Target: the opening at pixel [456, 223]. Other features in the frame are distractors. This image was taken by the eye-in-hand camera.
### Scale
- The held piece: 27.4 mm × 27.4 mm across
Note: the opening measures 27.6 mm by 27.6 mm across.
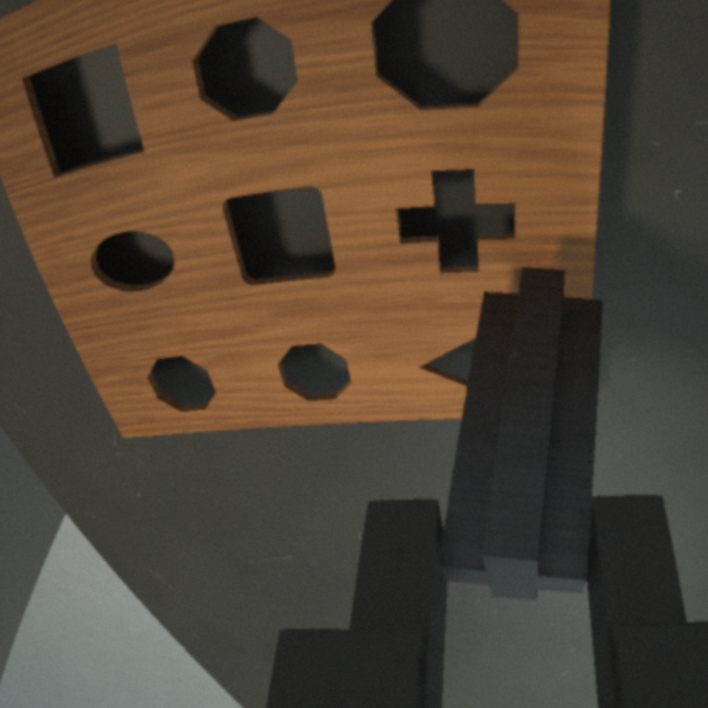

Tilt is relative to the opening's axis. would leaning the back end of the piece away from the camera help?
no
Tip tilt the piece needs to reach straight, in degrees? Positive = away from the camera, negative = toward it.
+17°
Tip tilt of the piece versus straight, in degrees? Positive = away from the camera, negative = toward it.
-17°
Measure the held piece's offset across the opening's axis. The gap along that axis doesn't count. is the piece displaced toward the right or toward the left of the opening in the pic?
toward the right
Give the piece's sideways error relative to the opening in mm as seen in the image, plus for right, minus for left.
+20.6 mm
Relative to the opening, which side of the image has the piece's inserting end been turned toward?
Right
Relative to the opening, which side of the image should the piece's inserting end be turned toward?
Left
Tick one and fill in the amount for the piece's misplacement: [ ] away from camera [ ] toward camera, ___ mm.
Away from camera, 16.4 mm
